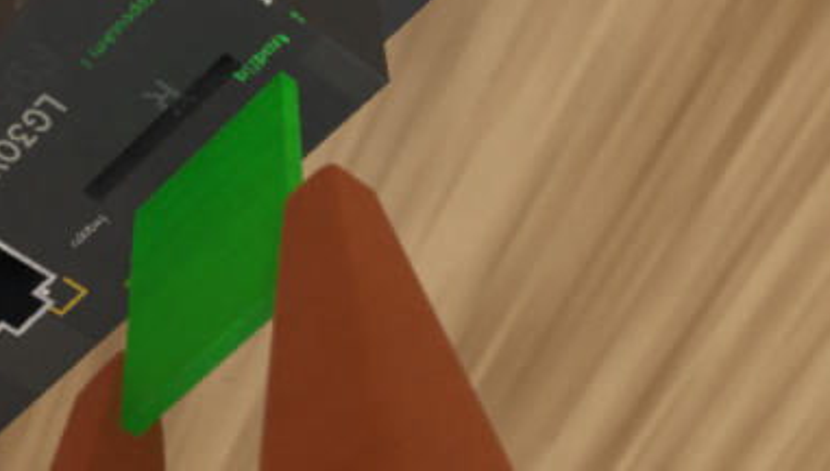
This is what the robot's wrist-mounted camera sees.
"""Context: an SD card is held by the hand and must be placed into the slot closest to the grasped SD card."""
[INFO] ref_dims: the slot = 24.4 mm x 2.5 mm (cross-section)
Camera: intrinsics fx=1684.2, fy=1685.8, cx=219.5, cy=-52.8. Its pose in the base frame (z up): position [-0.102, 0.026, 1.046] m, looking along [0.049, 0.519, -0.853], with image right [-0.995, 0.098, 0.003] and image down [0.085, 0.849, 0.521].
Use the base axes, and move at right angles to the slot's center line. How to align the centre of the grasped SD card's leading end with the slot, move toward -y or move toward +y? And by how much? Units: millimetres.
-y, 0.8 mm
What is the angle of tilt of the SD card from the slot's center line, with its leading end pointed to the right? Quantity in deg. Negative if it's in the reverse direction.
0.2
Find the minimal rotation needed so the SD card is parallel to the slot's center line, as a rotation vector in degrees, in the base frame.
[-2, 0, 0]
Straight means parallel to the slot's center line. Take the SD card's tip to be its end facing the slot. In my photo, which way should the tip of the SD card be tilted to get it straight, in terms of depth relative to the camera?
Toward the camera
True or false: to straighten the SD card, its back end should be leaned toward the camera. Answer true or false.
false
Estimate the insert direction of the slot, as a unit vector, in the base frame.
[0.00, 0.00, -1.00]
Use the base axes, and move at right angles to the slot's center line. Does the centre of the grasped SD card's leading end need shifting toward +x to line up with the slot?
yes
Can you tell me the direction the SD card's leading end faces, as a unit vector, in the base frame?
[0.00, 0.04, -1.00]
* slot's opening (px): (160, 129)
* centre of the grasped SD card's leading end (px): (213, 147)
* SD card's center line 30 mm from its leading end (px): (212, 343)
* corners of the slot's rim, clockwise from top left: (81, 191), (225, 52), (243, 65), (99, 202)
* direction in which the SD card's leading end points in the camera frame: [0.00, -0.49, 0.87]
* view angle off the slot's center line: 37.6°
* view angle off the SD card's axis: 36.0°
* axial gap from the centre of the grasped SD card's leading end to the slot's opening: 2.7 mm
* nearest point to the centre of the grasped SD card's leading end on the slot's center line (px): (159, 145)
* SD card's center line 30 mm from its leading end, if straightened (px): (213, 352)
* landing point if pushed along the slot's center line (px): (213, 131)
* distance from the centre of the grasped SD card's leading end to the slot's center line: 5.8 mm
